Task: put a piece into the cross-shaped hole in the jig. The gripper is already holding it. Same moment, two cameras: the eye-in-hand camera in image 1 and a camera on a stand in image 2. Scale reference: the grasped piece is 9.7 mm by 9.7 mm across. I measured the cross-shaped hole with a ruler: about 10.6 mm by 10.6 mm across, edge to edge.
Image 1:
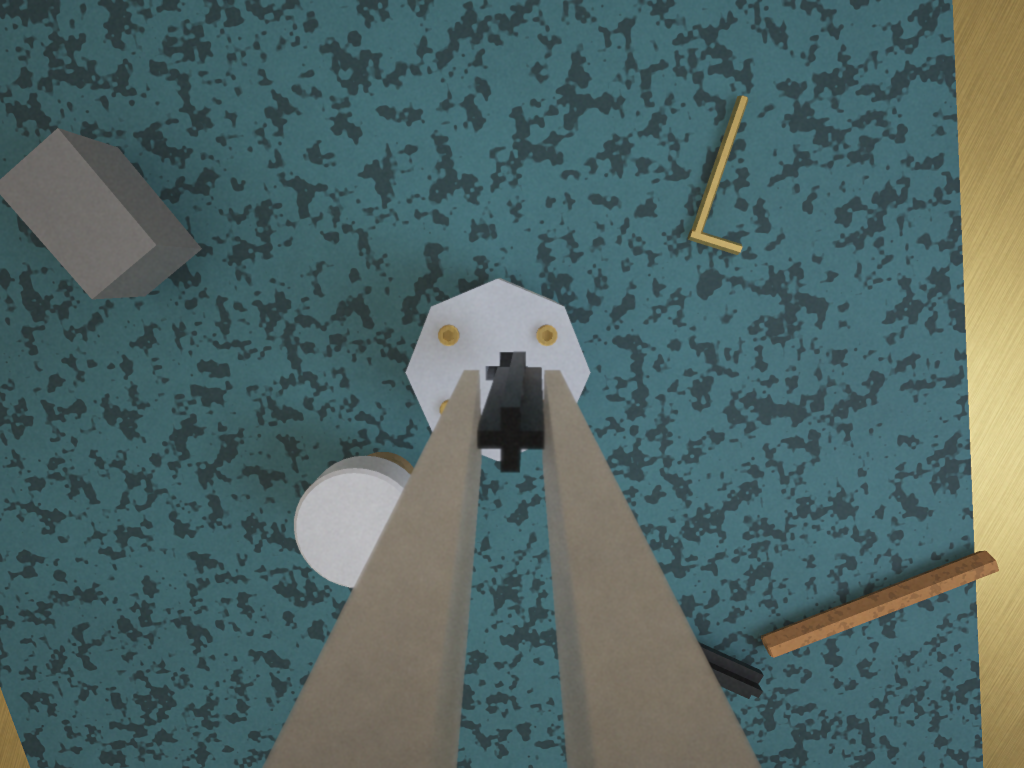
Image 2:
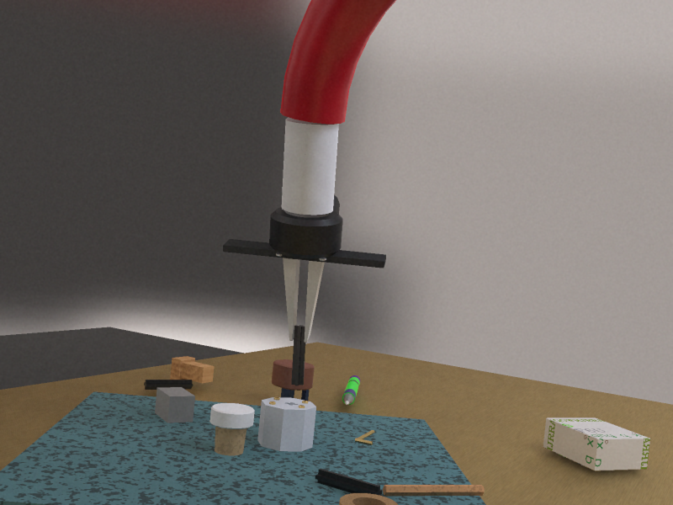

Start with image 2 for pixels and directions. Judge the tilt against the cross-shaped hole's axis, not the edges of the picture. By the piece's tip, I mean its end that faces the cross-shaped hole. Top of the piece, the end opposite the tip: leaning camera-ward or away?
Camera-ward
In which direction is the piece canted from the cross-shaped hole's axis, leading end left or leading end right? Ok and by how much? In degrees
2.6° right
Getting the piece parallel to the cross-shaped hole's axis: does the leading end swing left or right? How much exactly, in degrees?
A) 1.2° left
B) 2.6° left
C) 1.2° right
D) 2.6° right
B
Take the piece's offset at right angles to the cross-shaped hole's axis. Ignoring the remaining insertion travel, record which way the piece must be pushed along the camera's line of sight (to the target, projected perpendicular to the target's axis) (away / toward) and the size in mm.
Toward, 2 mm
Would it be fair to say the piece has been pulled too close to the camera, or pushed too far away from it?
pushed
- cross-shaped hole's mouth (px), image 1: (506, 373)
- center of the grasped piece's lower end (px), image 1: (519, 373)
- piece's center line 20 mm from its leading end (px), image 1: (516, 393)
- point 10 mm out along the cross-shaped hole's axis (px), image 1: (506, 380)
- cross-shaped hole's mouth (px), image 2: (291, 403)
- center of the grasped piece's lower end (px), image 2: (297, 384)
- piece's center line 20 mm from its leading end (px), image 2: (298, 360)
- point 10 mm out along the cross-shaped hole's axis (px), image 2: (292, 391)
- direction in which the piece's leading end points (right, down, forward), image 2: [-0.05, 1.00, 0.06]
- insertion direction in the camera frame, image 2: [-0.10, 0.99, 0.03]
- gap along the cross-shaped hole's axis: 16 mm
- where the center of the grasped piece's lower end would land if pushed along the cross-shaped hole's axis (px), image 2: (295, 403)
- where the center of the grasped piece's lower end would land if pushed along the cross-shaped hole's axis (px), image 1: (518, 362)
